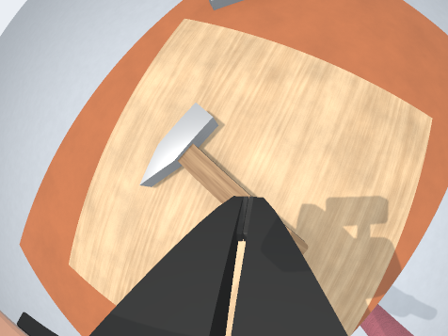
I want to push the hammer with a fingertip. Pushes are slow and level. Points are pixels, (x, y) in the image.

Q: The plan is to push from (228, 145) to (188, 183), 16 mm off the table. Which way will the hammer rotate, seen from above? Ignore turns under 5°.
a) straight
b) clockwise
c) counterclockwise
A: b
